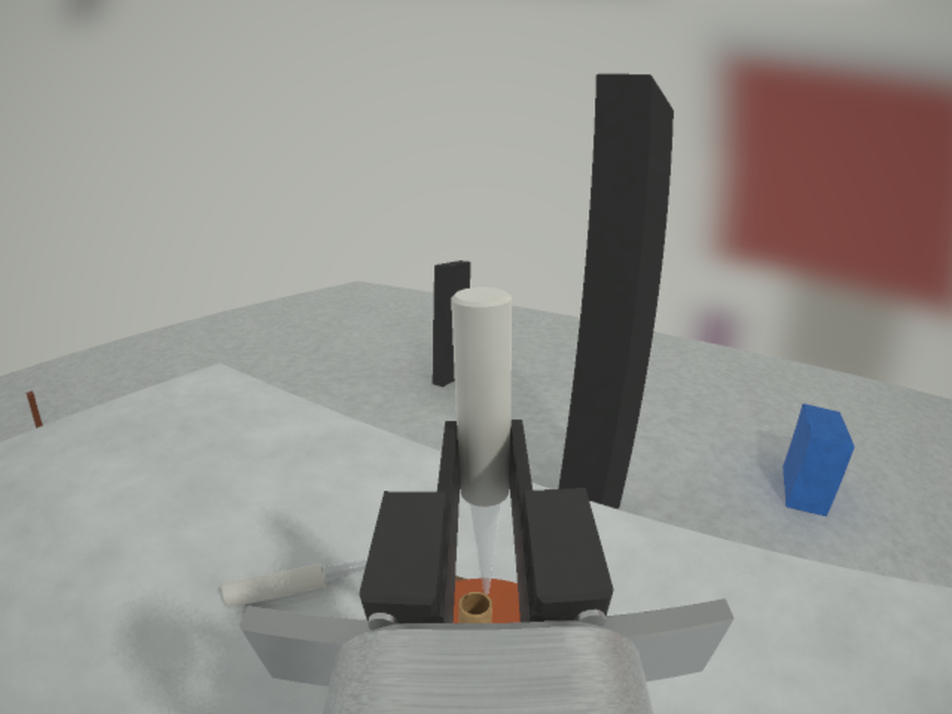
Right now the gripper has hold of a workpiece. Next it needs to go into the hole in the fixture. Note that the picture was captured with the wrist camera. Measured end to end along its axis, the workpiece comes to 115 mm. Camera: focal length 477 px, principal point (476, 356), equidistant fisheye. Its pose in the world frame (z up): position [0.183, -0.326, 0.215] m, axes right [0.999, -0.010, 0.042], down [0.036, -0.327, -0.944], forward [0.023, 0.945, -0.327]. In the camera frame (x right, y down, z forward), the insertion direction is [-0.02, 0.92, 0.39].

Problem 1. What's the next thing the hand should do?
Tilt the workpiece's back end 2° right, pivoting on its tip. Move the workpiece 4.0 mm left and 2.4 mm away from the camera. Then push it straight in.

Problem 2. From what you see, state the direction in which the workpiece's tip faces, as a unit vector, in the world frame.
[0.06, 0.08, -0.99]

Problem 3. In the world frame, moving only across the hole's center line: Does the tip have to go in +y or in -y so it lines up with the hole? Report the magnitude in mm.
+y, 2.6 mm

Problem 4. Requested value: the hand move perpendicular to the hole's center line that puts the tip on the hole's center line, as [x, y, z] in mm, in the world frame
[-3.9, 2.6, 0.1]

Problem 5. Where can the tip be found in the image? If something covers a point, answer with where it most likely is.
(486, 592)

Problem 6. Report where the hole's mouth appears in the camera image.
(475, 603)

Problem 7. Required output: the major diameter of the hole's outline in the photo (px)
28 px

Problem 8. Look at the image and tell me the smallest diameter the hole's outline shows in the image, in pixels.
21 px

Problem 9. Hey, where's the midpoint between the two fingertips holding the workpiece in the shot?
(484, 453)

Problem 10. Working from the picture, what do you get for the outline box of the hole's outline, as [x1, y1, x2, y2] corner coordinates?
[461, 593, 489, 614]

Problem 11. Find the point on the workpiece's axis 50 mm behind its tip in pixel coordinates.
(484, 495)

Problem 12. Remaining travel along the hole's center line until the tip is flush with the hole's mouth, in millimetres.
11.2 mm

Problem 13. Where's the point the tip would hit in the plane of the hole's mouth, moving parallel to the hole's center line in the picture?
(485, 608)
